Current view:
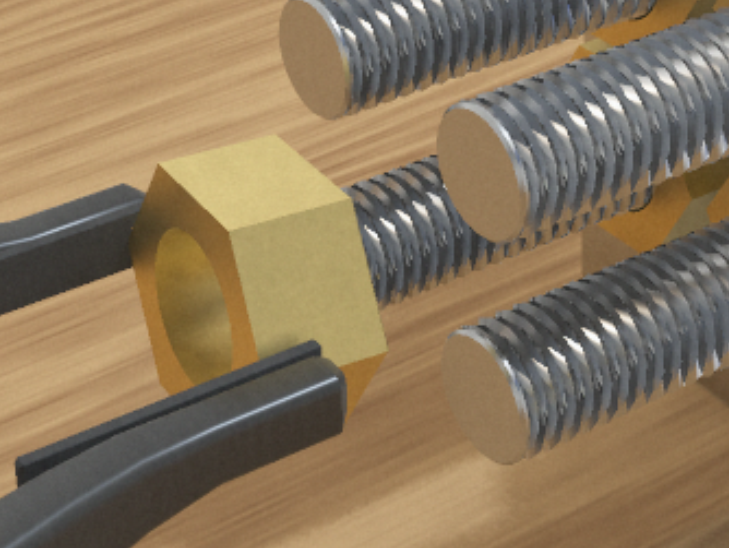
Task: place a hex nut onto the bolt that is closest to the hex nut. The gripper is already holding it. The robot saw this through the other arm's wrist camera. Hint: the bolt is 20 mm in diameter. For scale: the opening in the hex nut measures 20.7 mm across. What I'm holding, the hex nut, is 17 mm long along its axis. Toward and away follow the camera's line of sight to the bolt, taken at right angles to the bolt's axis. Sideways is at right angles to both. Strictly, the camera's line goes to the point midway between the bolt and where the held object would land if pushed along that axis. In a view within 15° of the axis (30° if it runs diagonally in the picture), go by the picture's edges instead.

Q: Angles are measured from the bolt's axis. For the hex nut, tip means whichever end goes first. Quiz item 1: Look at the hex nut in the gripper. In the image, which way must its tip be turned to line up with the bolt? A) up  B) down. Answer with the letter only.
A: A
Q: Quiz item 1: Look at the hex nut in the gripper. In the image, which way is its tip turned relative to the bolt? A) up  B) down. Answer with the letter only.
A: B
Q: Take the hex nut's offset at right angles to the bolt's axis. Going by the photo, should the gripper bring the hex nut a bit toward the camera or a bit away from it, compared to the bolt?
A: A bit toward the camera, 3.2 mm.
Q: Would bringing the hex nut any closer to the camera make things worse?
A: No
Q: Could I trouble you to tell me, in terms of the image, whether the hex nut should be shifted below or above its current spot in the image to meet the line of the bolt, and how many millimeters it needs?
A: Above, 4.7 mm
